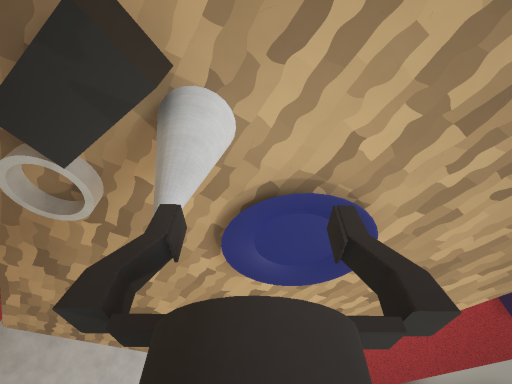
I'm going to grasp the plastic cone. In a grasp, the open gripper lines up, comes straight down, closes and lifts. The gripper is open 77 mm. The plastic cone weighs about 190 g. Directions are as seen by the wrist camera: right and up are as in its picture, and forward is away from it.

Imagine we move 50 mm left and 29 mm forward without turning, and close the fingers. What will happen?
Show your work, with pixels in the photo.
Open fingertips: (119, 211) and (239, 212)
Their height above the table: 116 mm
Way in: clear.
The fingers overlap it by 17 mm from their tips.
Width at the pads: 15 mm
Once gripped, the pads press on it about 15° from head-on.
Weight: about 190 g
Center of mass: (190, 144), 0 mm horizontally from the middle of where it's gripped
The pads can hold that.
Answer: It's held firmly, and lifts cleanly.
